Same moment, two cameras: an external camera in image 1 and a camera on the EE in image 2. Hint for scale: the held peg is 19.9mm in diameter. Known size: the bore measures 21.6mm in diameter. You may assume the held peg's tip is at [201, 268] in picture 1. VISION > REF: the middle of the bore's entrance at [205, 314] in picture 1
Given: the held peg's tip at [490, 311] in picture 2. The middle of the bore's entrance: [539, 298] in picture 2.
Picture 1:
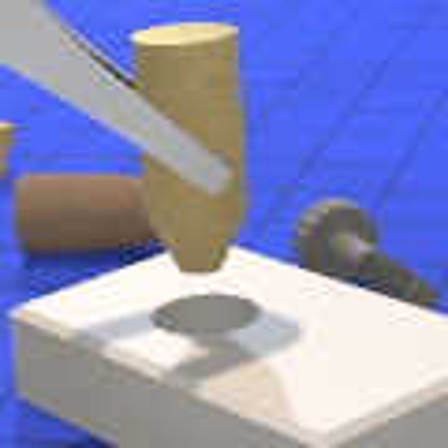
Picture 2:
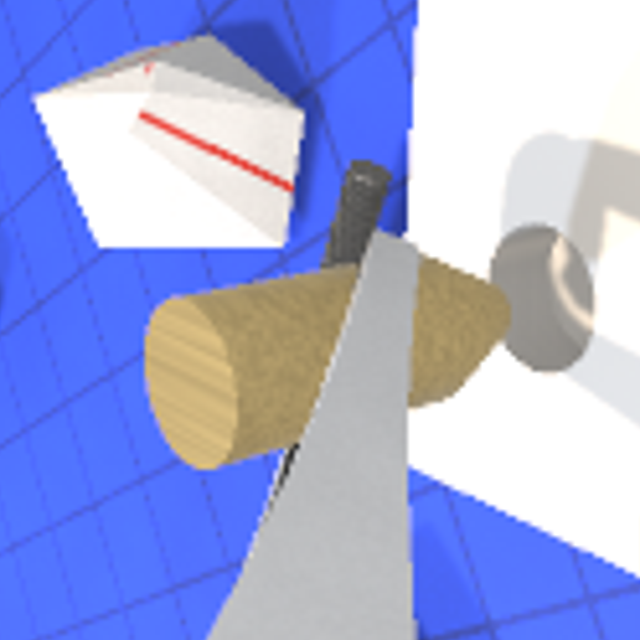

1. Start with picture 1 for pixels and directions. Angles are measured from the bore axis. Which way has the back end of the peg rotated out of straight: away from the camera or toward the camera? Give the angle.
Away from the camera, 2°

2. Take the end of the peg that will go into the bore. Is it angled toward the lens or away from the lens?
Toward the lens
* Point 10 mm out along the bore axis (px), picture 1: [202, 266]
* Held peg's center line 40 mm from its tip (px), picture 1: [185, 66]
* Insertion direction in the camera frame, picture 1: [0.08, 0.92, 0.37]
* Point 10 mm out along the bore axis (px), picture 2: [488, 309]
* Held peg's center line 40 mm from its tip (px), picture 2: [236, 372]
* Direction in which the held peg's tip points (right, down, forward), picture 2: [0.70, -0.14, 0.70]
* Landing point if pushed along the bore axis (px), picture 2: [539, 301]
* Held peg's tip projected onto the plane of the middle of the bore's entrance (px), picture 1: [204, 313]

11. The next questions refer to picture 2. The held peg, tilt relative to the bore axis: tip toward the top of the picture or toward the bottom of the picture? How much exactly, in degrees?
Up, 1°

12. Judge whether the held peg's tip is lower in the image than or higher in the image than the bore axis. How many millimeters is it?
0 mm
